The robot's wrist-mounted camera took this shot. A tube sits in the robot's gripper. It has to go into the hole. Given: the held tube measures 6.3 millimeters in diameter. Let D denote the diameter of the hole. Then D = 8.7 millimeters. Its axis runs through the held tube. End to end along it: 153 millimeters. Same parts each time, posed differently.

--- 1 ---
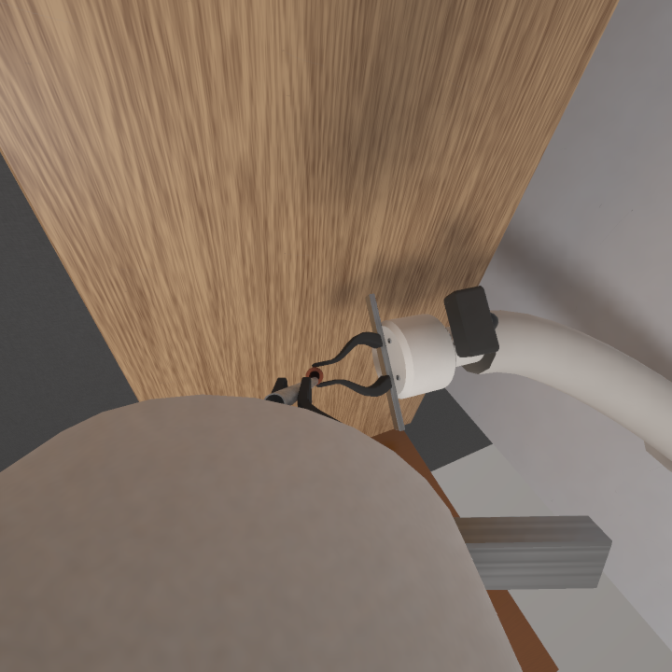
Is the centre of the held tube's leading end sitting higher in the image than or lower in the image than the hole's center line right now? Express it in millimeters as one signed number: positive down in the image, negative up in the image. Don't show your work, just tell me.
3.8
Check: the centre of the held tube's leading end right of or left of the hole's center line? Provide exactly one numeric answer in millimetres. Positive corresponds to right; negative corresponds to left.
0.2
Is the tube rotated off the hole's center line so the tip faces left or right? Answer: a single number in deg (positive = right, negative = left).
2
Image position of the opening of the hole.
(314, 376)
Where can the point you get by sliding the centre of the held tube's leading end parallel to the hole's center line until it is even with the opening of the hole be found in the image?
(314, 380)
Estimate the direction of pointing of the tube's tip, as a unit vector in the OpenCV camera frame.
[0.00, 0.11, 0.99]

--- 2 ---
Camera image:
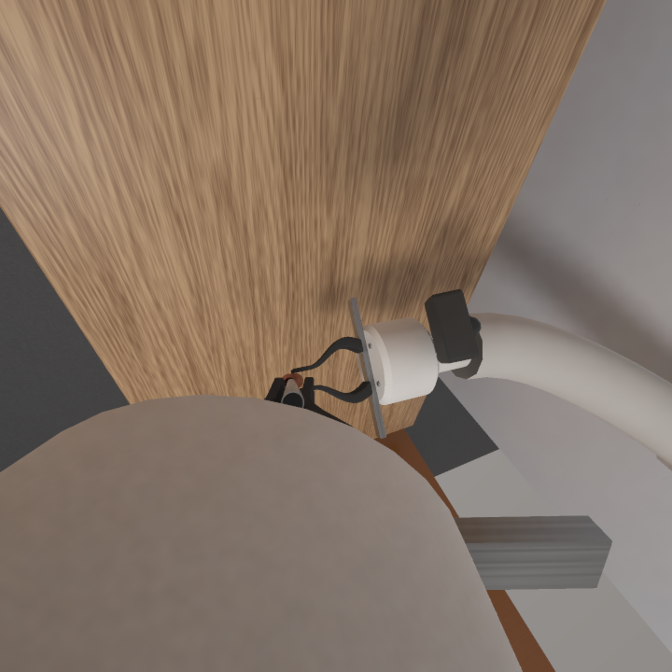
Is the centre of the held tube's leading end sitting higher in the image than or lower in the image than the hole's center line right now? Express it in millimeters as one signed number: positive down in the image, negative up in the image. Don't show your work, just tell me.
0.0
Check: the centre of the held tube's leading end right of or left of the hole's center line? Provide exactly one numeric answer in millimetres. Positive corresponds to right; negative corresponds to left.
1.7
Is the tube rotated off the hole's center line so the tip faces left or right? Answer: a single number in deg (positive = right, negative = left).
-9
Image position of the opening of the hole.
(289, 382)
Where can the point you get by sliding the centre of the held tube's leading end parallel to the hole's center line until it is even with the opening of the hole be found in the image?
(291, 382)
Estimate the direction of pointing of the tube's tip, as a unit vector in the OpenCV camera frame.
[-0.15, 0.12, 0.98]

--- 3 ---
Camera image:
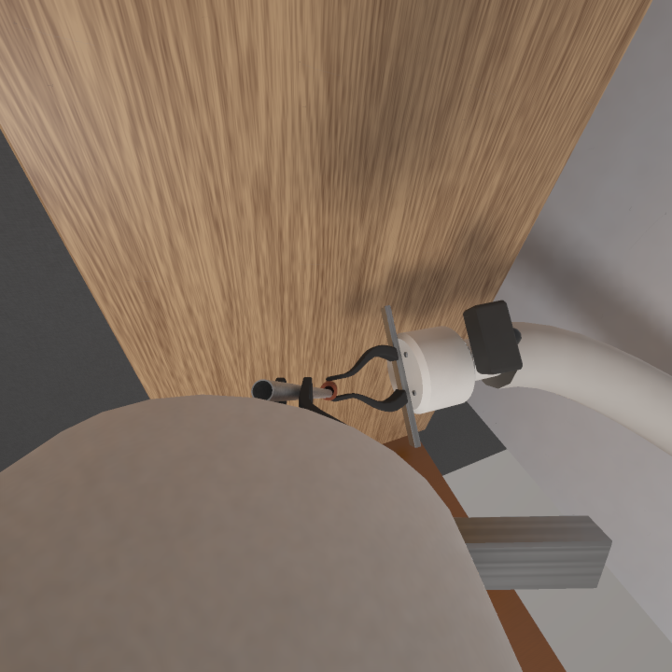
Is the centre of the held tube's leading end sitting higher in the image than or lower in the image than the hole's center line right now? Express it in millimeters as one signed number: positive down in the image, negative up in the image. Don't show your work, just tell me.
1.5
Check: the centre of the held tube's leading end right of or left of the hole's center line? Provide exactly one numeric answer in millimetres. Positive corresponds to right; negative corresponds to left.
0.0
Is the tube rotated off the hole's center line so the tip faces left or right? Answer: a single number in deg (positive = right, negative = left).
5
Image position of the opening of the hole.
(328, 391)
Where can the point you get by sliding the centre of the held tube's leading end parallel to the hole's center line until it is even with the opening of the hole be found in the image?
(328, 393)
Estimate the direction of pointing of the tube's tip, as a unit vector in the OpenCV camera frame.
[0.09, 0.20, 0.98]

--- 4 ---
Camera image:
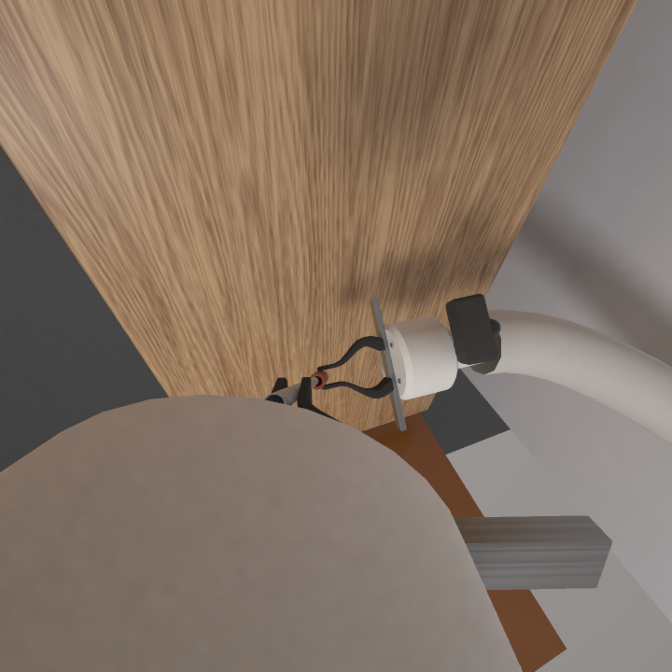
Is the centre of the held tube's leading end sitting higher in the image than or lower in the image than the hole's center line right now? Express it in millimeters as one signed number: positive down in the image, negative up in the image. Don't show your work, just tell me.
-2.2
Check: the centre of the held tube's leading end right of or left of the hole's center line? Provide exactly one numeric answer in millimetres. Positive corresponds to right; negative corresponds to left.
-0.2
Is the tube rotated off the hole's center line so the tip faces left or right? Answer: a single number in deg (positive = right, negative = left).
-3
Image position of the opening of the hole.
(317, 381)
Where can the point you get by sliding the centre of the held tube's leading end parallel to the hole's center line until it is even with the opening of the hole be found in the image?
(317, 378)
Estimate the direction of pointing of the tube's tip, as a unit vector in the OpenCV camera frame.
[0.00, 0.11, 0.99]

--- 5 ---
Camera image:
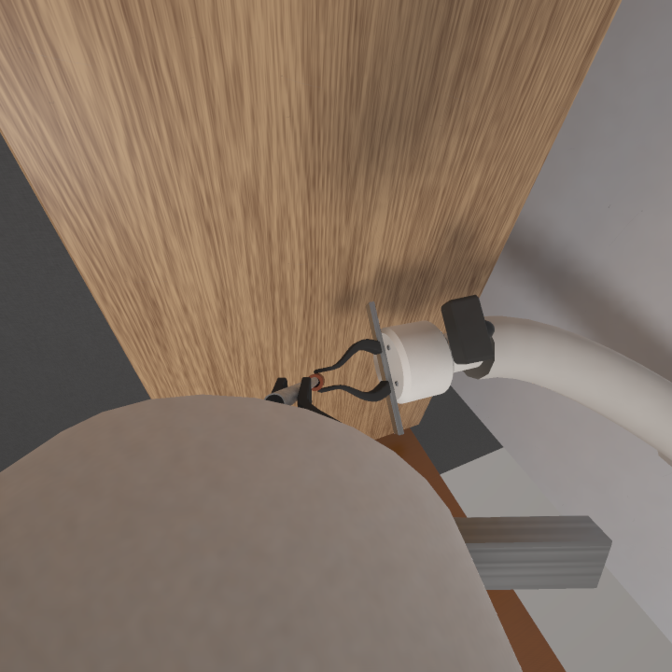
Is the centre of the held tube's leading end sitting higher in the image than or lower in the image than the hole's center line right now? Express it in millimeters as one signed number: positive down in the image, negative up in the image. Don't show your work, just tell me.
-1.8
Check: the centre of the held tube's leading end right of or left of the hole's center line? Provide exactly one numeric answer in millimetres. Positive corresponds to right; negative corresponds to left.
0.8
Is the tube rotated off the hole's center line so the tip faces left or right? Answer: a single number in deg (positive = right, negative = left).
0
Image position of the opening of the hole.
(314, 382)
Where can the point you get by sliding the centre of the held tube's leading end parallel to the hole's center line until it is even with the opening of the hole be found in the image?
(315, 380)
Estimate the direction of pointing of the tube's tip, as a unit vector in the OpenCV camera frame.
[0.00, 0.11, 0.99]

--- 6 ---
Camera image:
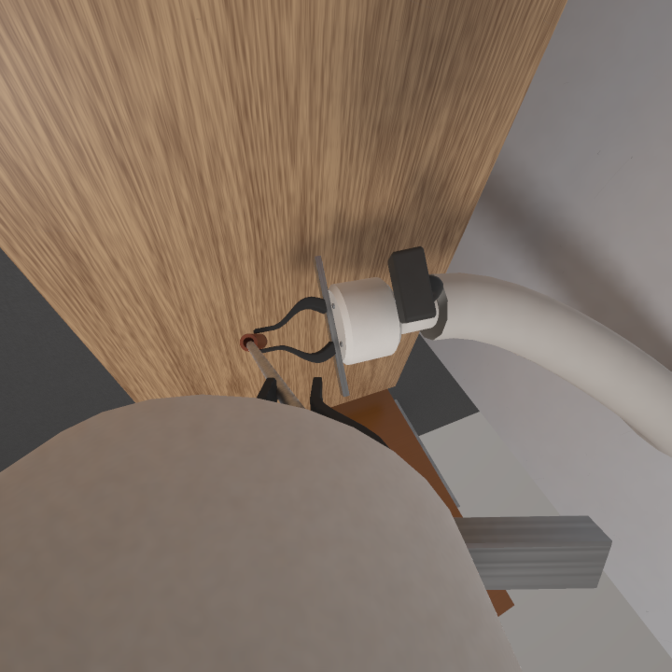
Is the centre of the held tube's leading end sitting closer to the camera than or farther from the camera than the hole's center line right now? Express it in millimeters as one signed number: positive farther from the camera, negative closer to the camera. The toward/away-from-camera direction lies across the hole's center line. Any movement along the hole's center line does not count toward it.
-3.5
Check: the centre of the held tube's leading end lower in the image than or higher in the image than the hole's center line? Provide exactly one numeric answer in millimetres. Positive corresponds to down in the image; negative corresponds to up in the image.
2.2
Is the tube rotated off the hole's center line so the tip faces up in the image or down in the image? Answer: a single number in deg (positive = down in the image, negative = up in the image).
-11
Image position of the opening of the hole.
(248, 342)
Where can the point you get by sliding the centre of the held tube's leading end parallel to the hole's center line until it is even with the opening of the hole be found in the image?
(253, 344)
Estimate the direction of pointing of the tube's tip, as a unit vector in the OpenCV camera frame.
[-0.39, -0.15, 0.91]

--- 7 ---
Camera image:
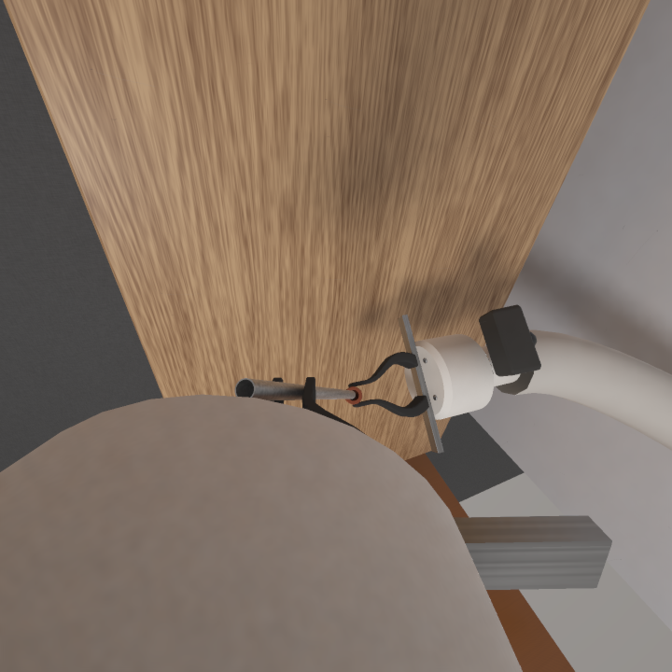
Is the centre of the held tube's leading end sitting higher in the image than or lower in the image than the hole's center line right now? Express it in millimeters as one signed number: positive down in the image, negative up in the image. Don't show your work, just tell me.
-0.5
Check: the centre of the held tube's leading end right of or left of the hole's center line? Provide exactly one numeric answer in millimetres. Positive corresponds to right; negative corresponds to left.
-2.2
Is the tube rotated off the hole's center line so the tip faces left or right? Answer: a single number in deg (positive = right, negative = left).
14
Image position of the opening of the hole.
(353, 395)
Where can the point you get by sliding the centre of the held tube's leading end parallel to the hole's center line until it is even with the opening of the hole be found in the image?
(350, 394)
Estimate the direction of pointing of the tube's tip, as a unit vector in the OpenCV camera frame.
[0.25, 0.20, 0.95]

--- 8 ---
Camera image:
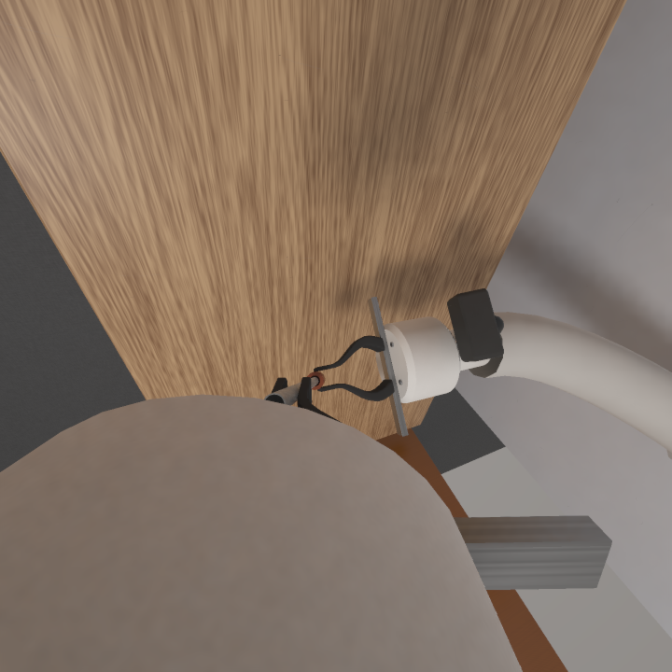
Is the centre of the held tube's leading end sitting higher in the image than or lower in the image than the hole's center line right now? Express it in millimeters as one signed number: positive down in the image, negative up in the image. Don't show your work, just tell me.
0.0
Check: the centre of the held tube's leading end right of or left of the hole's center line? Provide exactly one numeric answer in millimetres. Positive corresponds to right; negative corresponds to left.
0.0
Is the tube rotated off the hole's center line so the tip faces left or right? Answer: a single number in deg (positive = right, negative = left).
0
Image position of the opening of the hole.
(314, 381)
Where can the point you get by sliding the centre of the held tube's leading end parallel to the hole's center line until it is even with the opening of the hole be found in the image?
(314, 381)
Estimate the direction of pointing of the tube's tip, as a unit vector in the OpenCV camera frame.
[0.00, 0.11, 0.99]
